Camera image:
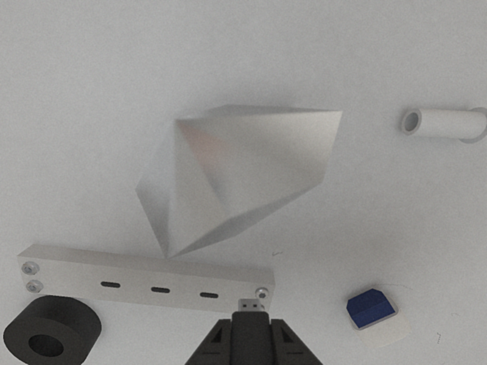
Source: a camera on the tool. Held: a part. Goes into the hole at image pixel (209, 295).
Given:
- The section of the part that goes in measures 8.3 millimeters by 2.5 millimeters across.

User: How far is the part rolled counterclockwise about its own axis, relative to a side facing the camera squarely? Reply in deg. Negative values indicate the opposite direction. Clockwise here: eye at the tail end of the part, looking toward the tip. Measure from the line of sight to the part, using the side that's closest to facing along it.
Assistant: -3

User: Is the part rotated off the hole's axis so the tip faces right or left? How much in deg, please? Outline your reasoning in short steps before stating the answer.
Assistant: Tip at [249, 300]
20 mm back along its center line: [251, 358]
If it were straight, that would be at [252, 358]
The difference has a component of 0.2 px left
At about 3.48 px/mm, that's 0.2 / 3.48 = 0.1 mm
Its tail end leans asin(0.1 / 20) = 0° that way
Final answer: 0 deg

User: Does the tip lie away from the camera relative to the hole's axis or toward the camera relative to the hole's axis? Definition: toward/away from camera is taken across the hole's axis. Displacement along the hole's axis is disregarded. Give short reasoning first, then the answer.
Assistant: Tip at [249, 300], hole at [209, 295]
Gap along the axis ≈ 17.6 mm
Pushed straight in, it lands at [247, 267]
Its miss has a component of 30.0 px toward the camera
Scale that way ≈ 1.71 px/mm
Offset = 30.0 / 1.71 = 17.5 mm
Final answer: toward
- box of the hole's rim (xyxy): [199, 292, 218, 298]
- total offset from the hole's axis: 24.1 mm
